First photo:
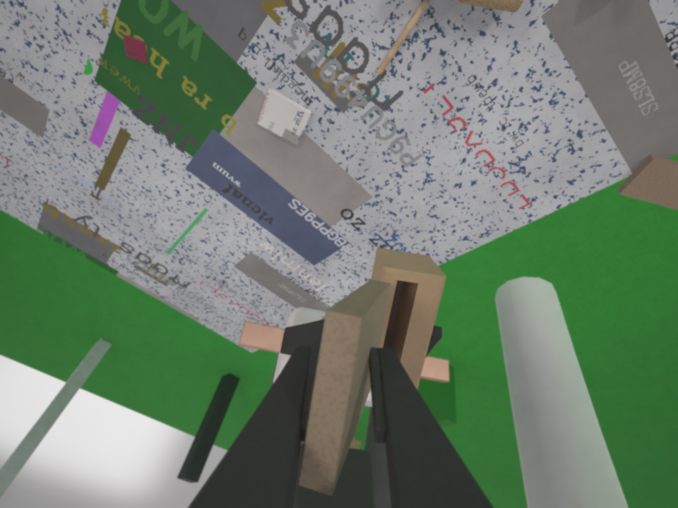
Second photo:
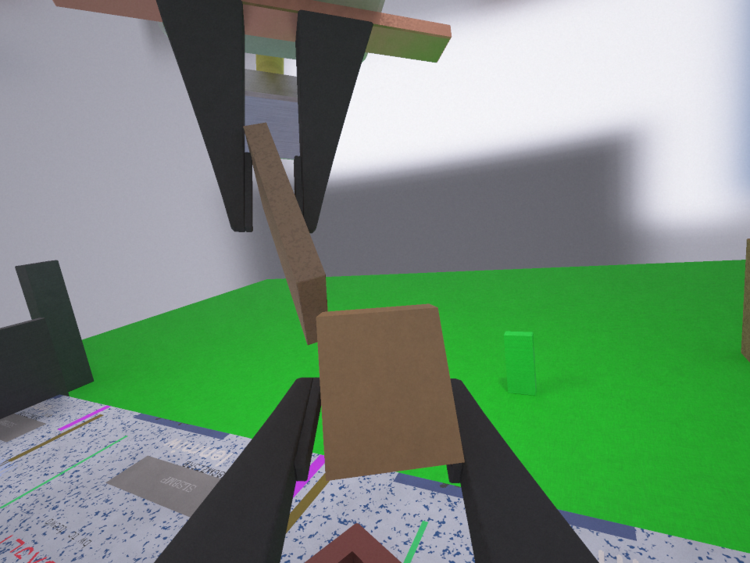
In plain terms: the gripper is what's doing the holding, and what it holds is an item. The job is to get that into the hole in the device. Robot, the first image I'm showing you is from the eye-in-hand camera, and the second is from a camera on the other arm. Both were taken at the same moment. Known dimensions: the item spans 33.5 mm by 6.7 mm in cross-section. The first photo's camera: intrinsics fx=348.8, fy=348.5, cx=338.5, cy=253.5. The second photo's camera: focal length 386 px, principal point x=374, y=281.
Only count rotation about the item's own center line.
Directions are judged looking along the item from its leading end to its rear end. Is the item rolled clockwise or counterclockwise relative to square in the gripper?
counterclockwise

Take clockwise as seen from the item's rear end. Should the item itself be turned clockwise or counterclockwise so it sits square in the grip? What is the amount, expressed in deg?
9° counterclockwise

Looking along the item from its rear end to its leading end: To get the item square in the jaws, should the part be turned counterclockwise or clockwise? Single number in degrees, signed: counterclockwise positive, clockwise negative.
9
